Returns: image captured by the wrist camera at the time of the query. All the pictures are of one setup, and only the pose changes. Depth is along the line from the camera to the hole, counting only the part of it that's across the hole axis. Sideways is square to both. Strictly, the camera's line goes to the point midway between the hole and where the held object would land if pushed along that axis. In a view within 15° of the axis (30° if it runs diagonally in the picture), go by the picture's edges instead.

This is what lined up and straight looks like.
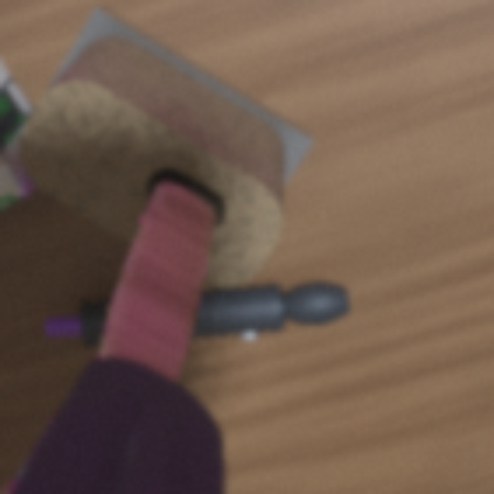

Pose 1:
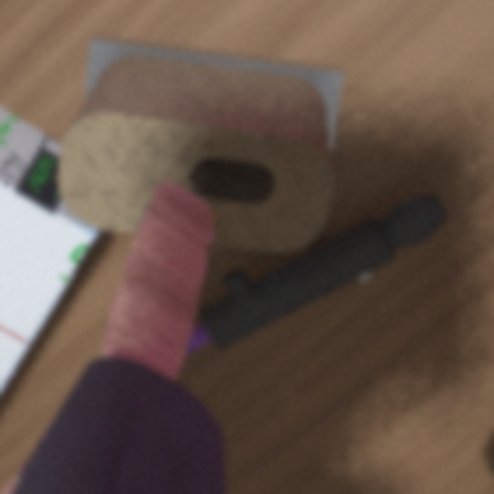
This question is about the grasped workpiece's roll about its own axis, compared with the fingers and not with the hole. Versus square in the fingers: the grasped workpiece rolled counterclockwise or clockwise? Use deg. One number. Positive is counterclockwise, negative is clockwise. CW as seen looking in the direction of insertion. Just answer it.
-4.2
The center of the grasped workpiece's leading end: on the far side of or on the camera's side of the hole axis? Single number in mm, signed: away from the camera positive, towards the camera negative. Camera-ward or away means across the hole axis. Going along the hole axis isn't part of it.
3.6
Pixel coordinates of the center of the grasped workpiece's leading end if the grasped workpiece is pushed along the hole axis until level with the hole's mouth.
(187, 193)
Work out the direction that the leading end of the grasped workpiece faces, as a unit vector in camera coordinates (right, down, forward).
[0.00, -0.25, 0.97]

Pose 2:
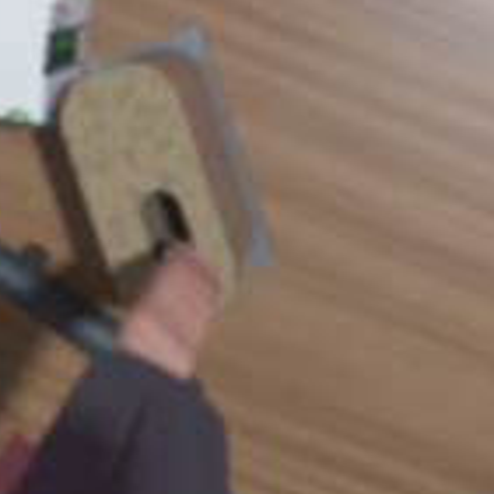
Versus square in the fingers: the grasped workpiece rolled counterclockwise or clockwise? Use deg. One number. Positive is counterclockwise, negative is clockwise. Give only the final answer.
-15.5
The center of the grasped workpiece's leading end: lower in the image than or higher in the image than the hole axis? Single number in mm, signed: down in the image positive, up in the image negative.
5.1
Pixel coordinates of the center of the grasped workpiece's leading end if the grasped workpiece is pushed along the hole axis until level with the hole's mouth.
(201, 259)
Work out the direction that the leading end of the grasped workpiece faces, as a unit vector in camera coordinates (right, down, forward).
[0.03, -0.10, 0.99]

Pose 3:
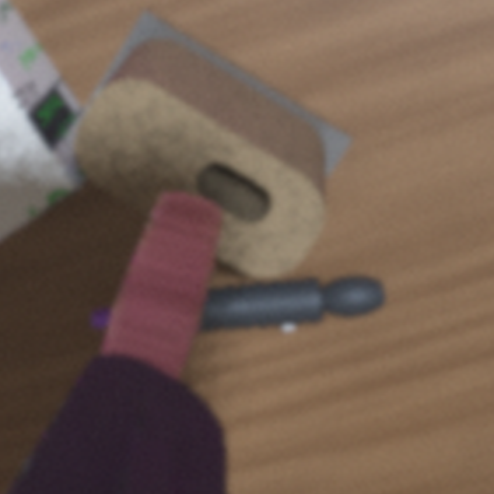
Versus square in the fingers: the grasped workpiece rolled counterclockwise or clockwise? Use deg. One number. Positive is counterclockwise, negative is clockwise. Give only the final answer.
16.4
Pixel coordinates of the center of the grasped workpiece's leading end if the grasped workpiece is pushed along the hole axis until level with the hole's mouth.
(199, 184)
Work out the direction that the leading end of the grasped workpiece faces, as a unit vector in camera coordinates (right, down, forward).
[0.02, -0.24, 0.97]

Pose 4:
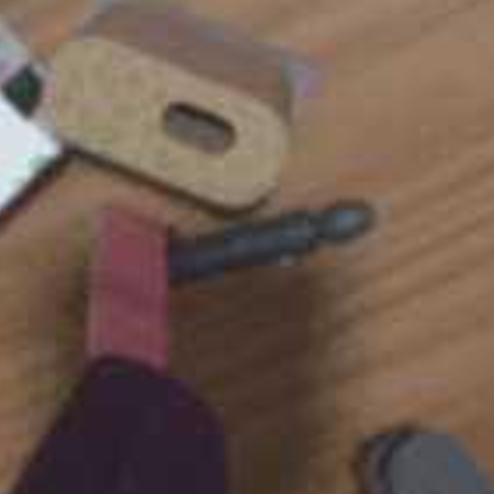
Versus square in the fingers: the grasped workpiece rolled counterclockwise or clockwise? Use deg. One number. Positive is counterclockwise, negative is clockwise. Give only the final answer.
-0.2
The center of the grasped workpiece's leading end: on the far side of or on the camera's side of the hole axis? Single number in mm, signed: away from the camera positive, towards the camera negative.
10.7
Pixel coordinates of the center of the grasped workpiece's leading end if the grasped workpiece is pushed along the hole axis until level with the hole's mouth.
(152, 169)
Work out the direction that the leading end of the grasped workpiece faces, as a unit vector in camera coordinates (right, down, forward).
[-0.12, -0.23, 0.97]

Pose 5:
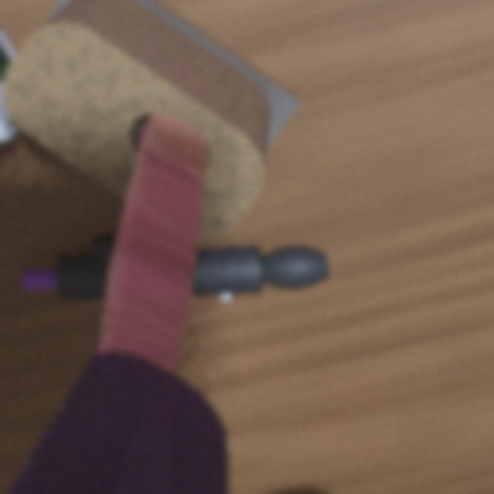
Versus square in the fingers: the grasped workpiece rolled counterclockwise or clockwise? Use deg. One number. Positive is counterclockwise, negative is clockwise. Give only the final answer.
0.4
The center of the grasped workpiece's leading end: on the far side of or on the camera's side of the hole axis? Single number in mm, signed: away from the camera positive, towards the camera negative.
-4.8
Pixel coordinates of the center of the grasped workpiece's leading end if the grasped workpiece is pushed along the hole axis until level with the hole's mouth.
(181, 122)
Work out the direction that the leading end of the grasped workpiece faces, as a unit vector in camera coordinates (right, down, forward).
[-0.01, -0.41, 0.91]
